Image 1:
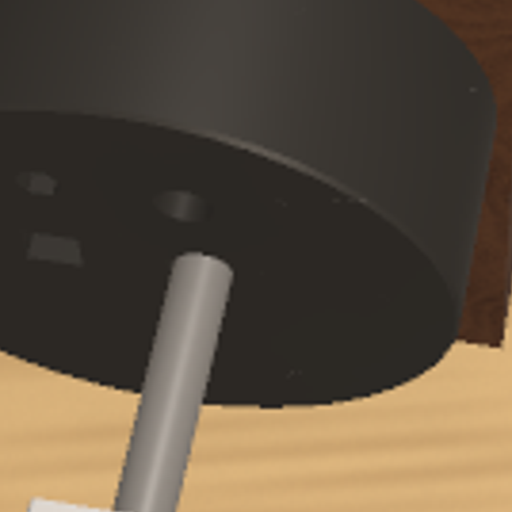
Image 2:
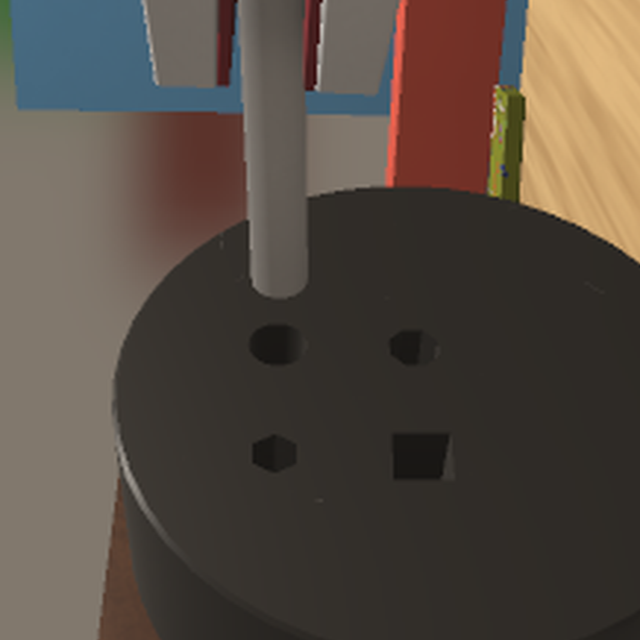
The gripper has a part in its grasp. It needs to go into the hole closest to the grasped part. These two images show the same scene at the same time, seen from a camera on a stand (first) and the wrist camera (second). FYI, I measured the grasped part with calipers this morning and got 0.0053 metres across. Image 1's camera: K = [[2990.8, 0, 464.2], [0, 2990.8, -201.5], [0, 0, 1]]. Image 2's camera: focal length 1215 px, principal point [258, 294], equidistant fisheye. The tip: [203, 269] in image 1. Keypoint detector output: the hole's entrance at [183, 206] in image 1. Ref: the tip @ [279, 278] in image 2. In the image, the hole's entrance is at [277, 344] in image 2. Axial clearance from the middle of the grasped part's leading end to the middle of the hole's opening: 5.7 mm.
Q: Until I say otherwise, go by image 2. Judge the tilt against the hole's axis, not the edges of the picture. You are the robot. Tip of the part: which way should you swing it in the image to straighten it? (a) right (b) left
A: b
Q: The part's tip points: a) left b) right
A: b
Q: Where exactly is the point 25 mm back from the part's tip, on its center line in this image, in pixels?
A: [272, 52]
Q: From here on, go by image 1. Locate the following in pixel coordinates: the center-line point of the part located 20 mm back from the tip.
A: [152, 477]
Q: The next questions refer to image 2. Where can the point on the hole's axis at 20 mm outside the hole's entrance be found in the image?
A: [281, 179]
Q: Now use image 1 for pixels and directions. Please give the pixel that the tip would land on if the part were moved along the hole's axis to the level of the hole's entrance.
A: [217, 212]
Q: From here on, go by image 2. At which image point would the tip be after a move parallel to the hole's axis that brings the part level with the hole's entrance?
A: [278, 321]
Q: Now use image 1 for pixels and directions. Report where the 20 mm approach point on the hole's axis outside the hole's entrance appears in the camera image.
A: [132, 412]
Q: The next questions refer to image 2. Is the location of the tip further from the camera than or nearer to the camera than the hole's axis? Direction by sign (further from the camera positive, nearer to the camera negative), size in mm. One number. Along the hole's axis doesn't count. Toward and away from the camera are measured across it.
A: 3.1
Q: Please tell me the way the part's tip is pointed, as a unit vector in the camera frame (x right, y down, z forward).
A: [0.03, 0.73, 0.69]
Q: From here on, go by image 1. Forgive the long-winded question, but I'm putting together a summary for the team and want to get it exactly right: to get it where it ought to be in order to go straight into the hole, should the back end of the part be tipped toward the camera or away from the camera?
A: Away
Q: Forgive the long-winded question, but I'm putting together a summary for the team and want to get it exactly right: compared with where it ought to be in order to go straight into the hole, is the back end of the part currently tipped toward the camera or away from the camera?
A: Toward
